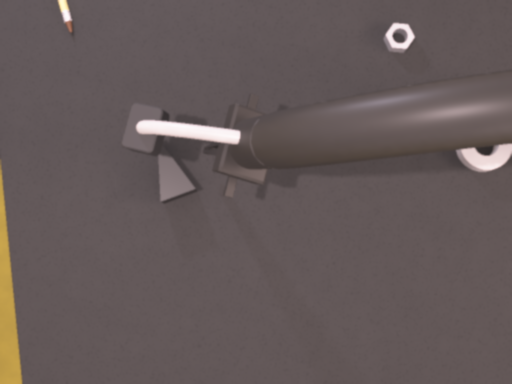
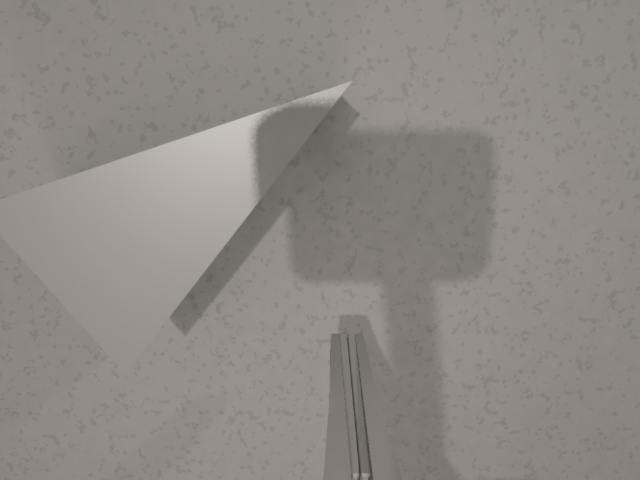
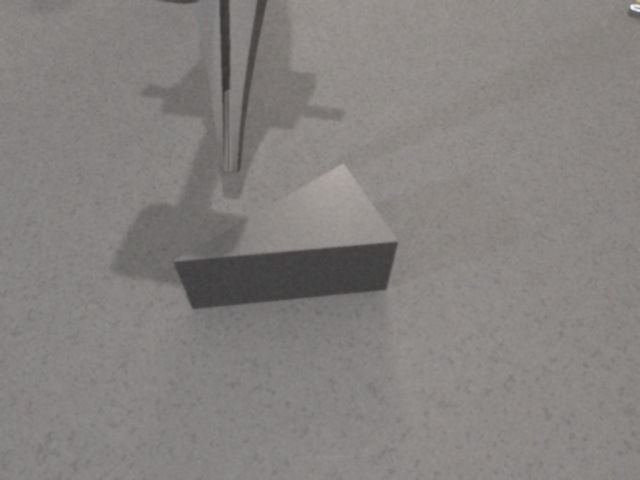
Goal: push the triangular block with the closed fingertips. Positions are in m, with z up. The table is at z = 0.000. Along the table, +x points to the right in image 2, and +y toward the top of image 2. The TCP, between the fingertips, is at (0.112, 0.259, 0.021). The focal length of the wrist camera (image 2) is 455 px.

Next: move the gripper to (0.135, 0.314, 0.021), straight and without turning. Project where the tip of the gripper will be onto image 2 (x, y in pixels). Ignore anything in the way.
(450, 111)

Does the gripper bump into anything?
No.

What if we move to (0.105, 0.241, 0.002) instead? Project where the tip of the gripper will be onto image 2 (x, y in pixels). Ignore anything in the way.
(316, 365)

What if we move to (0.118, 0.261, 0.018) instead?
(369, 325)
